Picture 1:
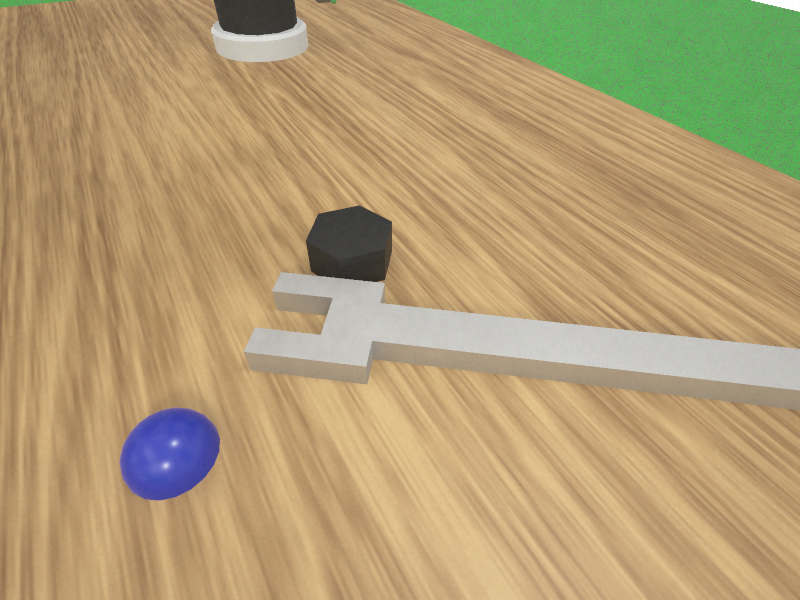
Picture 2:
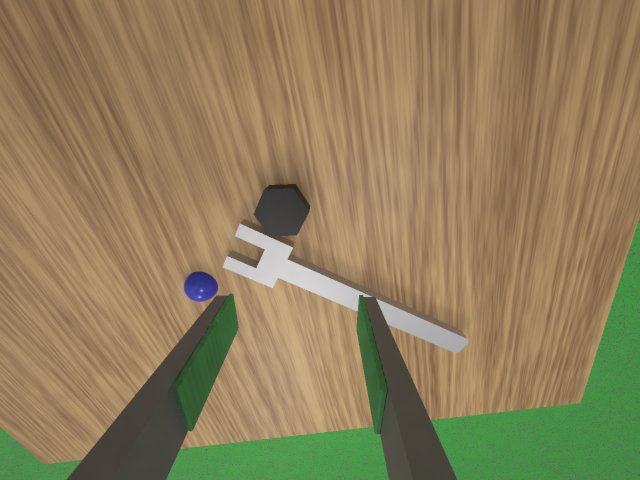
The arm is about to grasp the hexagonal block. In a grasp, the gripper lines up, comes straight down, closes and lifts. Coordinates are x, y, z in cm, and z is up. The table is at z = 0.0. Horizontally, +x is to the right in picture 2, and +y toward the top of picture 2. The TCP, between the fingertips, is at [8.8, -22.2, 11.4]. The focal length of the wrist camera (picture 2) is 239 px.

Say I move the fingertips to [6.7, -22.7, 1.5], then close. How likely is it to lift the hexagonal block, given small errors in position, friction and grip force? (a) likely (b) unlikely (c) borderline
c
